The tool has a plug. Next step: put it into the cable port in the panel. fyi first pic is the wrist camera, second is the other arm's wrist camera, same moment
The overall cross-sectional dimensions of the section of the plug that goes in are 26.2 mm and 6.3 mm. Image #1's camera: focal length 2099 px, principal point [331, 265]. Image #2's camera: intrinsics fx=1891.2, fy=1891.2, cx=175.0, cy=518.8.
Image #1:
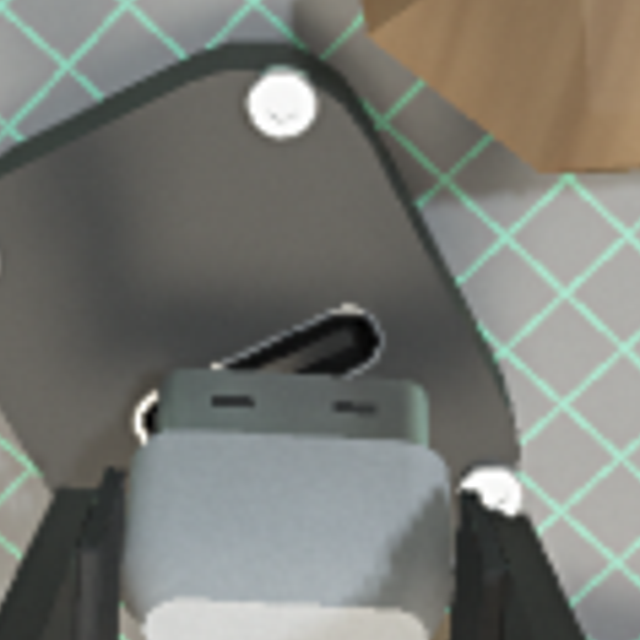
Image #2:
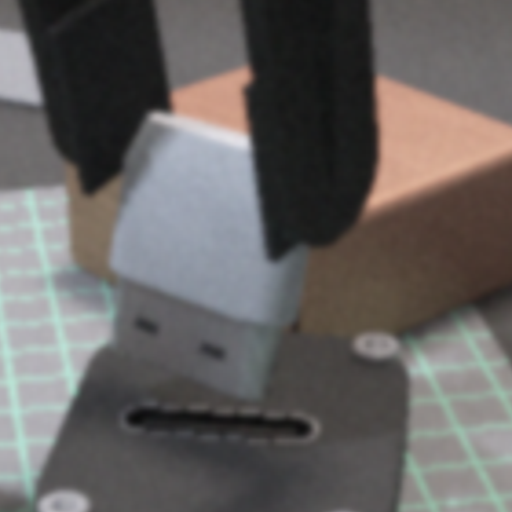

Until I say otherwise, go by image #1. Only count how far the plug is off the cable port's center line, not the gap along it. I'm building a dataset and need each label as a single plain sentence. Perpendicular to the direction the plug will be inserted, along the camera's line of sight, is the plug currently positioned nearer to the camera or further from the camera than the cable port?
It is positioned nearer to the camera.
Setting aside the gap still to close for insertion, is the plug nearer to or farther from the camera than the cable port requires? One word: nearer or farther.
nearer
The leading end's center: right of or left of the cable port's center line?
Right
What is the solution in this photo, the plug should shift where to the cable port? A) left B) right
A
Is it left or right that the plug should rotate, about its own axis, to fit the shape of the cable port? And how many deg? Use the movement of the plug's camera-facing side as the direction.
31° left
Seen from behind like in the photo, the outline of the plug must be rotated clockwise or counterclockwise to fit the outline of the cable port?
counterclockwise
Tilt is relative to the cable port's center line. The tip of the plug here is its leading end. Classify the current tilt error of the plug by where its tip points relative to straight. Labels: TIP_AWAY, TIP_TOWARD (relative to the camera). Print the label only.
TIP_TOWARD
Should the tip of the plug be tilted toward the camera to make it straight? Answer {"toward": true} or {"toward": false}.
{"toward": false}
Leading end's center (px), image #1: [293, 397]
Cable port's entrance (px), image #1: [258, 382]
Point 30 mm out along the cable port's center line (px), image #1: [249, 516]
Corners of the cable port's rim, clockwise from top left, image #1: [130, 409], [359, 300], [388, 354], [160, 461]
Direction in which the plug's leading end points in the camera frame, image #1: [0.00, -0.59, 0.81]
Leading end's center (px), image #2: [188, 370]
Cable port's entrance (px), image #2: [218, 423]
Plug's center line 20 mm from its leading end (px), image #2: [211, 225]
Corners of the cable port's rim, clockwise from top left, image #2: [129, 404], [316, 418], [311, 443], [119, 429]
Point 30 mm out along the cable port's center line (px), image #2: [216, 222]
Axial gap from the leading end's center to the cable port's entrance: 8.0 mm
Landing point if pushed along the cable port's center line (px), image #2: [189, 421]
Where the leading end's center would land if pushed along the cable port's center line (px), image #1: [294, 365]
